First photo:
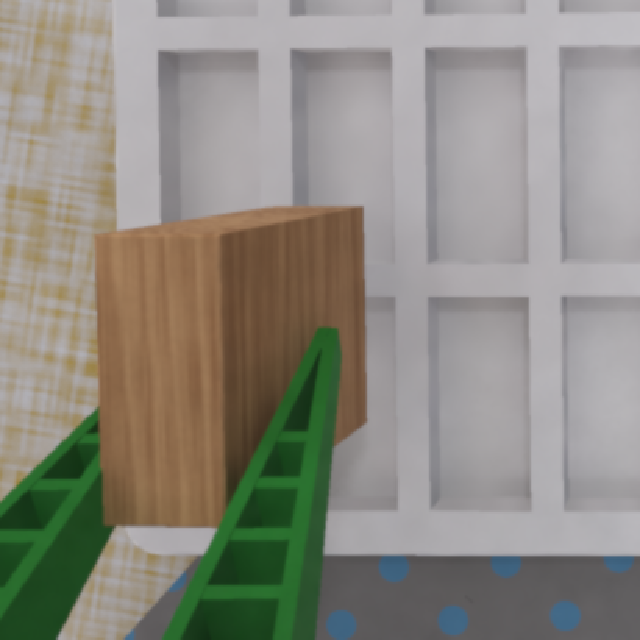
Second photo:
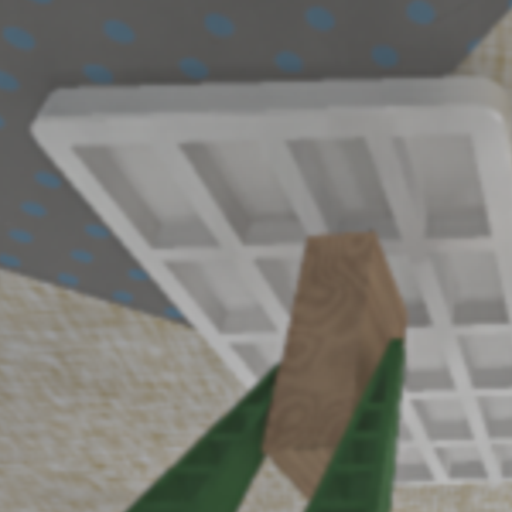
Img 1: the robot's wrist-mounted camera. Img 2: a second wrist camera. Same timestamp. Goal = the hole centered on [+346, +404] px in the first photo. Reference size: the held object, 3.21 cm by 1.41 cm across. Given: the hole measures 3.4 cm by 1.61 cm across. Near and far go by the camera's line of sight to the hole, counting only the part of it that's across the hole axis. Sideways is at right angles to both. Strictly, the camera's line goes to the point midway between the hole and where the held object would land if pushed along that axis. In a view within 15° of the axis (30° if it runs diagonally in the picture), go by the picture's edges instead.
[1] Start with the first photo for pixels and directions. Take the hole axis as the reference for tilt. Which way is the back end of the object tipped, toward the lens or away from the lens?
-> Away from the lens

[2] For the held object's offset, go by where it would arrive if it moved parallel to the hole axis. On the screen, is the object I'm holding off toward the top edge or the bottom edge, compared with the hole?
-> top

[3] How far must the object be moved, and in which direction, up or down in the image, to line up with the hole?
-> 14.0 mm down
